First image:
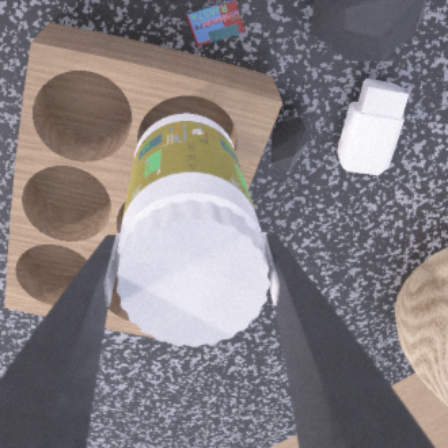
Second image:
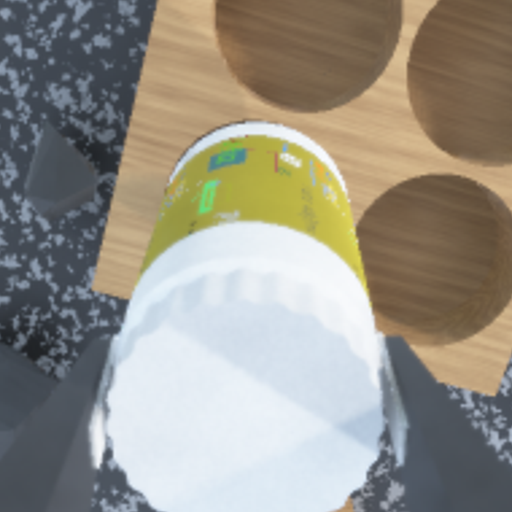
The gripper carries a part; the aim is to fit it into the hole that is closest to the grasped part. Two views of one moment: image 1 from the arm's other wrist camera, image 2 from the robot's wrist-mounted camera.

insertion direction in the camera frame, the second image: [0.00, -0.33, 0.94]
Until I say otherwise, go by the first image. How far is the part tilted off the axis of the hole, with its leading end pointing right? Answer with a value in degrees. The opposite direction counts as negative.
-2
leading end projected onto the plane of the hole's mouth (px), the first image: (185, 146)
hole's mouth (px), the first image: (187, 141)
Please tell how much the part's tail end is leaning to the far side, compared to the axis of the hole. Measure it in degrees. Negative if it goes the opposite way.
-9
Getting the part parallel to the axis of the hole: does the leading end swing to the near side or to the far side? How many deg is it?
9° to the near side
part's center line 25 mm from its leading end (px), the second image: (254, 247)
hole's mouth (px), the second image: (252, 212)
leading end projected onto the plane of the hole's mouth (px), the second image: (255, 203)
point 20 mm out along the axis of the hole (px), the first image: (187, 162)
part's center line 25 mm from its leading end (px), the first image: (186, 181)
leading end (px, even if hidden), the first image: (185, 161)
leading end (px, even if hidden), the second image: (256, 212)
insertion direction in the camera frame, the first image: [0.00, -0.63, 0.78]
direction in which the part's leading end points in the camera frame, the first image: [-0.03, -0.50, 0.86]
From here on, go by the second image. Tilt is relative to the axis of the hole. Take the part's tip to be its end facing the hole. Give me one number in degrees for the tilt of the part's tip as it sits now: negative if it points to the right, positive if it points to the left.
-2°
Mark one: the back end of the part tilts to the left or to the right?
left
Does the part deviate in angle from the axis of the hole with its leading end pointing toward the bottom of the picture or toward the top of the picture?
up
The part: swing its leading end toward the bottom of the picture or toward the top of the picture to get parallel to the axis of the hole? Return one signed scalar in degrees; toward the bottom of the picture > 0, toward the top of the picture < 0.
9
